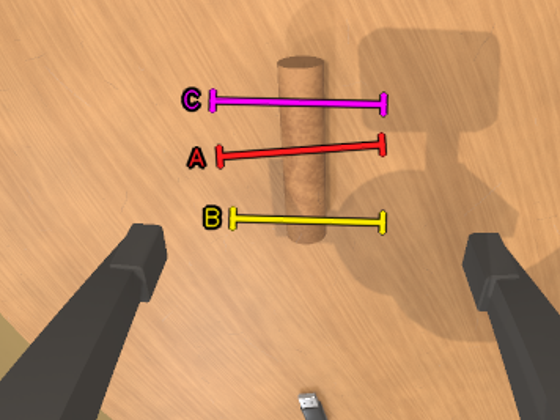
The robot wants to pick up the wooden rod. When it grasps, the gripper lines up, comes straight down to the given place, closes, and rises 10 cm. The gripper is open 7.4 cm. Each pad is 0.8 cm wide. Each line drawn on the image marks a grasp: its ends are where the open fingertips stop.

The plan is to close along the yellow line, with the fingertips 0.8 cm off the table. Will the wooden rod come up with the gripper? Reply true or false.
true
